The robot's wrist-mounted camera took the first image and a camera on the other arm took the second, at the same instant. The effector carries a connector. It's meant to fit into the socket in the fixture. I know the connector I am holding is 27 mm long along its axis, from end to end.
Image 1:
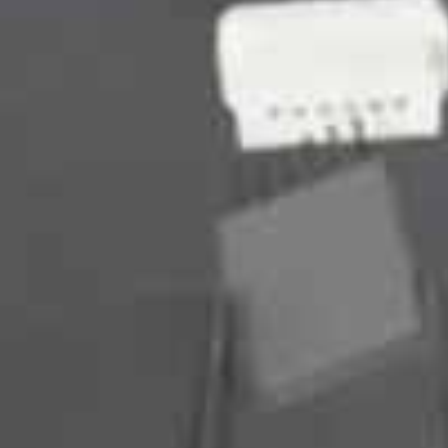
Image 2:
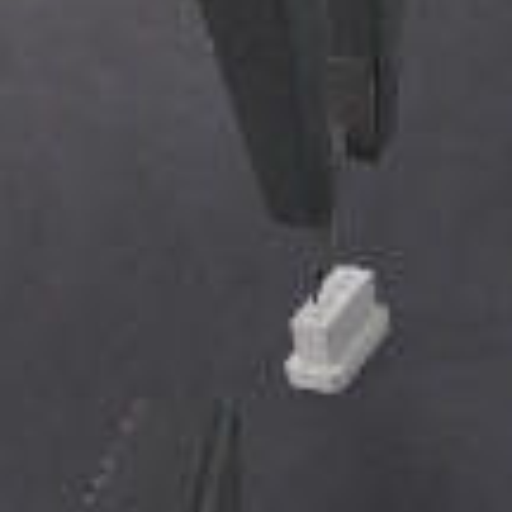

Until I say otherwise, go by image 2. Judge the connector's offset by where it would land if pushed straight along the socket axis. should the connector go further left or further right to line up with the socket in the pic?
further right
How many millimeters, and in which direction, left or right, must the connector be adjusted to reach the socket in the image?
1.9 mm, right
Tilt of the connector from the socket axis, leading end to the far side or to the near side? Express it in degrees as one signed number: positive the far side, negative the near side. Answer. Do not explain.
-1
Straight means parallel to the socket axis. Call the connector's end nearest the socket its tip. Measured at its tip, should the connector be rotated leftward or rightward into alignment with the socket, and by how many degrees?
Rightward, 11°
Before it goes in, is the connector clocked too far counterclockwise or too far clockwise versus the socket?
counterclockwise
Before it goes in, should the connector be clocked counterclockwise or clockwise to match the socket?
clockwise
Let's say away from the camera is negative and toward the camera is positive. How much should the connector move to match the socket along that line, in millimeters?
-3.8 mm
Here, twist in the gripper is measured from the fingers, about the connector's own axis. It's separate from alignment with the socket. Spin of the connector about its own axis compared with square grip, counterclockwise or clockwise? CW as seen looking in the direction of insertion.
Counterclockwise
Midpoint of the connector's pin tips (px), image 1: (295, 141)
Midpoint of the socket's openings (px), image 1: (338, 110)
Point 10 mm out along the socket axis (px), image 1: (340, 170)
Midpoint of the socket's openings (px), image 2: (332, 296)
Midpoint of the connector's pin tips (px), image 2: (320, 287)
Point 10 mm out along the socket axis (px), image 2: (326, 248)
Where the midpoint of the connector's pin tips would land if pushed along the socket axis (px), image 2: (323, 308)
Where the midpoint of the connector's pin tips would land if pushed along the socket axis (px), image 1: (295, 115)
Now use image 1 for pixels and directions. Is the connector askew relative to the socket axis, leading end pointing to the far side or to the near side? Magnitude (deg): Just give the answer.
Near side, 9°
